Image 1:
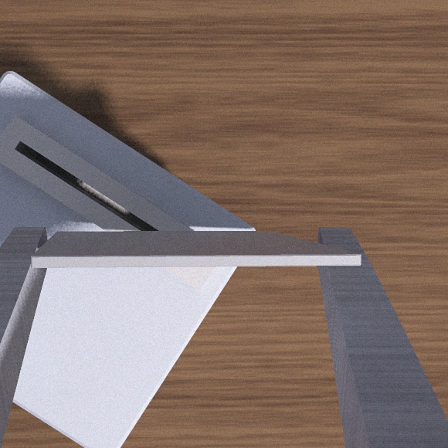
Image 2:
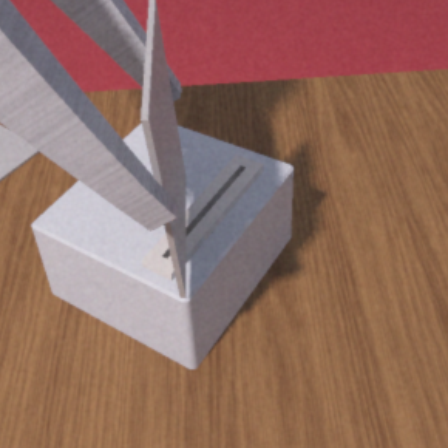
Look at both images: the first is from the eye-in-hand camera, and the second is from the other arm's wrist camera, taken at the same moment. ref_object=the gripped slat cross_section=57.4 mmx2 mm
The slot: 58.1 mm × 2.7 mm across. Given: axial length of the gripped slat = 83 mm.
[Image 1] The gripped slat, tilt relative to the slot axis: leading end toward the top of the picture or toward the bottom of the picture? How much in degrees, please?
3° up
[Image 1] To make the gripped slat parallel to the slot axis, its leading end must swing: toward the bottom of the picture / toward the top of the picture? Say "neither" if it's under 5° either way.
neither
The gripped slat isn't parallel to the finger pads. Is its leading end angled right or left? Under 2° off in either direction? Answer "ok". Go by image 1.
left
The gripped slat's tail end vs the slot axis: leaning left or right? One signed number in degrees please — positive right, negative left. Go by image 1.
5
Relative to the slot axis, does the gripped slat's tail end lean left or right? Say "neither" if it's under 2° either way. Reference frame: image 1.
right
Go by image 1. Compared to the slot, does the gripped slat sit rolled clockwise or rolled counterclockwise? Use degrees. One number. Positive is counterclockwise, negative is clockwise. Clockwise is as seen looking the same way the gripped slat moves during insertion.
33
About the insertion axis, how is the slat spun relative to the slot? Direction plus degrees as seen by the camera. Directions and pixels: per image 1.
CCW 33°
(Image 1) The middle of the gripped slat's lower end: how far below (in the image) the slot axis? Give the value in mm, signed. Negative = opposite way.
8.6
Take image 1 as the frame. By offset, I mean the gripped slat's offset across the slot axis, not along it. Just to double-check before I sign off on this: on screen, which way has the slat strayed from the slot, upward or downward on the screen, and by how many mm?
Downward, 8.6 mm
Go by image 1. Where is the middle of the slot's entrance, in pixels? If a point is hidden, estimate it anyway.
x=107, y=203
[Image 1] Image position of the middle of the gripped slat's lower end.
x=165, y=234
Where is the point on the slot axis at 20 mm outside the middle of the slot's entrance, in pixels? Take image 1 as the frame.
x=100, y=201
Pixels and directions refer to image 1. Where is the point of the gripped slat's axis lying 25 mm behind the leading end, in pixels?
x=173, y=240
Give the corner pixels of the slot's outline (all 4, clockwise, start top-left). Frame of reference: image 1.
x=20, y=140, x=199, y=256, x=193, y=265, x=14, y=149
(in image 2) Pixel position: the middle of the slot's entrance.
x=206, y=209
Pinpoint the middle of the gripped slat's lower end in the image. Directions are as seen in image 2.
x=183, y=232
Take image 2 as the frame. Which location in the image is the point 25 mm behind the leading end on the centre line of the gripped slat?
x=174, y=187
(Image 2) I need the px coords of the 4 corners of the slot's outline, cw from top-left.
x=240, y=165, x=246, y=167, x=167, y=259, x=161, y=256
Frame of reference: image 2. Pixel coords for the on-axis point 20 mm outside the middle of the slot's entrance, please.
x=203, y=171
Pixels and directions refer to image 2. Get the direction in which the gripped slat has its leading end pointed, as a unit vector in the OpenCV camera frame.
[0.14, 0.70, 0.70]
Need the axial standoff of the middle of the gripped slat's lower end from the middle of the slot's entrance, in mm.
4.0
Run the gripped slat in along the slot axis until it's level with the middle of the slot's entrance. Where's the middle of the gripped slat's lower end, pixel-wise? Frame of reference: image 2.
x=184, y=240
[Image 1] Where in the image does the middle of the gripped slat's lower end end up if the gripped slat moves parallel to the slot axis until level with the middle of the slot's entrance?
x=165, y=234
